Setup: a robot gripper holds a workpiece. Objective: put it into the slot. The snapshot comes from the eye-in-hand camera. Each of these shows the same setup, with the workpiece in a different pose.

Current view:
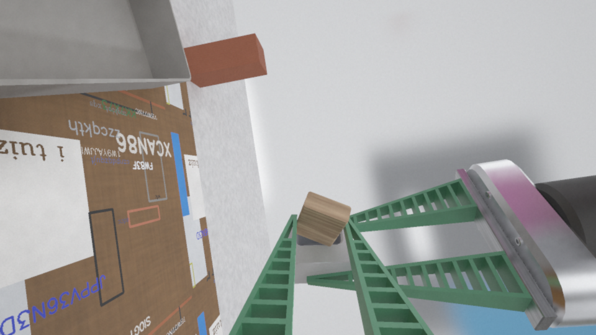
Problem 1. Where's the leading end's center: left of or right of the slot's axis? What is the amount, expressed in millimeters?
left, 2.6 mm
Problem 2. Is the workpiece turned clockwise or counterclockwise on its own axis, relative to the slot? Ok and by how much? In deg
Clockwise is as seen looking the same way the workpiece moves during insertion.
clockwise, 15.9 degrees
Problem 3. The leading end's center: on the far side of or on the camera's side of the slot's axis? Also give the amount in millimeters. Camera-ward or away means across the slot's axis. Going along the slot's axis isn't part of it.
camera's side, 1.7 mm
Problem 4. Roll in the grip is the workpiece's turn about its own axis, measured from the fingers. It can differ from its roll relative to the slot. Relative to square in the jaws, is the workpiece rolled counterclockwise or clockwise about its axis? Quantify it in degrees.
clockwise, 16.4 degrees
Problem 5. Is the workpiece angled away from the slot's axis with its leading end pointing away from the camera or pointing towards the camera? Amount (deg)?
away, 12.3 degrees
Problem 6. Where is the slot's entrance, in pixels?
(318, 234)
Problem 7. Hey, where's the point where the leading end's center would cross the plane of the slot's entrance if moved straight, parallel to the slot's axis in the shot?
(314, 237)
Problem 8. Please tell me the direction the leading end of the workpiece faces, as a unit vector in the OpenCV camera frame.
[-0.19, 0.61, 0.77]

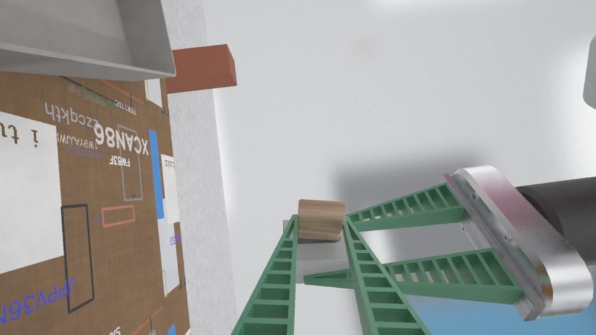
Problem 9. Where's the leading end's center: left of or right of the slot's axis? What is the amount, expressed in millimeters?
right, 2.0 mm
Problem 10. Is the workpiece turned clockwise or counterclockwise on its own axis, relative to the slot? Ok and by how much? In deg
clockwise, 6.9 degrees
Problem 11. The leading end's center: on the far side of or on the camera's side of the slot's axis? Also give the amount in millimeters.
far side, 0.3 mm
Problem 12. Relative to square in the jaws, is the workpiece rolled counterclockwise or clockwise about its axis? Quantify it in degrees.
clockwise, 2.5 degrees
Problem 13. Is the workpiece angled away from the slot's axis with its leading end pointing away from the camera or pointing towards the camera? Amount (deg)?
away, 19.2 degrees
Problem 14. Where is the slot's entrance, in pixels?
(315, 233)
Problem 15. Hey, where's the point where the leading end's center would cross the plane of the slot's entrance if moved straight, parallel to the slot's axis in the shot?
(318, 233)
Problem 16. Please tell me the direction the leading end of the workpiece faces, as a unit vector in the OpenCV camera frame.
[0.02, 0.55, 0.84]

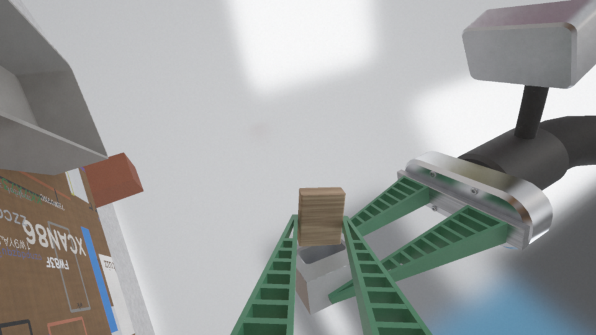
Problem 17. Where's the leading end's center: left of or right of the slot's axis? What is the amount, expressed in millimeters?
left, 1.6 mm
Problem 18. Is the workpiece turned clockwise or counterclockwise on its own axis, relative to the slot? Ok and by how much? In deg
clockwise, 15.7 degrees
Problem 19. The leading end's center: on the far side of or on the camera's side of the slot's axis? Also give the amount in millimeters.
camera's side, 1.4 mm
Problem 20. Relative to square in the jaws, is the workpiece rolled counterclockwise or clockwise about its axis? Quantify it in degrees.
counterclockwise, 10.0 degrees
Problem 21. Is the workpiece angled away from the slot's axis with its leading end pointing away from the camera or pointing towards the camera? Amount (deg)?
towards, 4.0 degrees
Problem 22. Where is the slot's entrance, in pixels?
(321, 248)
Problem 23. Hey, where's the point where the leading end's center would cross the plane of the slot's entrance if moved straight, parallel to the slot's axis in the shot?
(319, 250)
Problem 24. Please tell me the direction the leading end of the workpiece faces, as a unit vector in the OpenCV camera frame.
[-0.04, 0.94, 0.33]

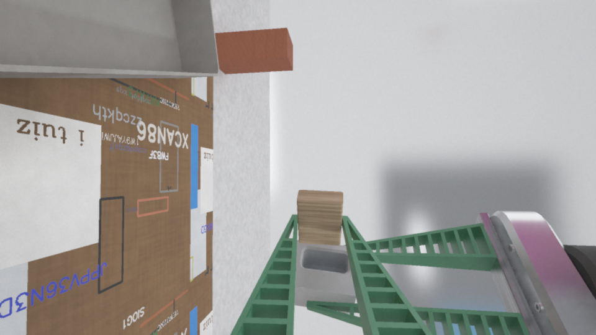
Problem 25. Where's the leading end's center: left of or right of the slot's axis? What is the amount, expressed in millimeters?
left, 4.5 mm
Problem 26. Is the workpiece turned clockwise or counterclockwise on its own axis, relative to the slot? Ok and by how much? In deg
counterclockwise, 1.8 degrees
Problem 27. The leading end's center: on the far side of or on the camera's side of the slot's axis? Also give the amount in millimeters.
far side, 7.2 mm
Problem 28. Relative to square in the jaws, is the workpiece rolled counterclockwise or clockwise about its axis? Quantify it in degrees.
clockwise, 5.7 degrees
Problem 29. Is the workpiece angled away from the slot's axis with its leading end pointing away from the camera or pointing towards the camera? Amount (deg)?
towards, 7.3 degrees
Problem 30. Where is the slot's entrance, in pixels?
(325, 259)
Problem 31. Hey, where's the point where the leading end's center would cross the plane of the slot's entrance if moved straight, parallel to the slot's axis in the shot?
(319, 248)
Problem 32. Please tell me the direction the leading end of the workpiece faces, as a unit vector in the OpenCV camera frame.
[0.04, 0.84, 0.54]

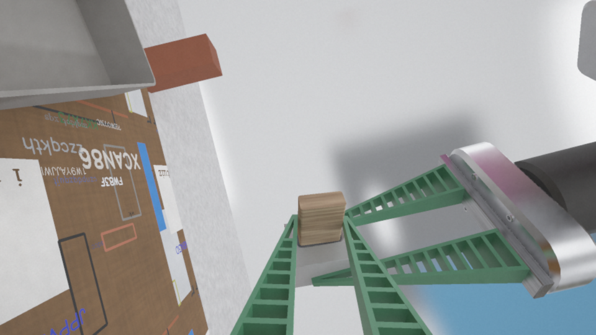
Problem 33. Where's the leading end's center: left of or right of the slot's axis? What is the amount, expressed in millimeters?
right, 0.1 mm
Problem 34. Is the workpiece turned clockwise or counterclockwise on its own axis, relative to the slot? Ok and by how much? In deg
counterclockwise, 1.8 degrees
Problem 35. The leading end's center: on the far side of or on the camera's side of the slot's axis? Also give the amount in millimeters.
camera's side, 2.3 mm
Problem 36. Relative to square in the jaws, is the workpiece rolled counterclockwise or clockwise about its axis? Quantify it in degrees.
counterclockwise, 10.8 degrees
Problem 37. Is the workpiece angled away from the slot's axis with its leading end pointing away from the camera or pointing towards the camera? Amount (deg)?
towards, 0.8 degrees
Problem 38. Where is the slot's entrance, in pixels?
(318, 234)
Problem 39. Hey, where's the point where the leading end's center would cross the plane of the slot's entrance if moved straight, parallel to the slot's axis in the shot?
(318, 237)
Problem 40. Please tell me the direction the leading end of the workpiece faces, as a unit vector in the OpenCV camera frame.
[-0.01, 0.76, 0.65]

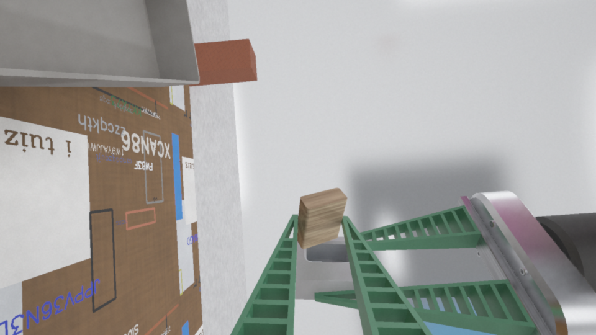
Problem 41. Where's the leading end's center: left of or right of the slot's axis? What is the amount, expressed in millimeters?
left, 8.1 mm
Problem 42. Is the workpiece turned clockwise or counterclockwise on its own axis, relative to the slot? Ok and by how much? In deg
counterclockwise, 26.4 degrees
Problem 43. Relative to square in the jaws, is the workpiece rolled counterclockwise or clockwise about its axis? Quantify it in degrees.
counterclockwise, 26.5 degrees
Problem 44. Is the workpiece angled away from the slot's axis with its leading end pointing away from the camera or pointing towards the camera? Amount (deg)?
towards, 3.6 degrees
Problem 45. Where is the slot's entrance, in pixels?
(328, 251)
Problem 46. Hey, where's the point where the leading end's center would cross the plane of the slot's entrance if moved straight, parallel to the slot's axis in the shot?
(315, 250)
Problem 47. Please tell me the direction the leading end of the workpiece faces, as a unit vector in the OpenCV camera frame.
[-0.09, 0.81, 0.58]
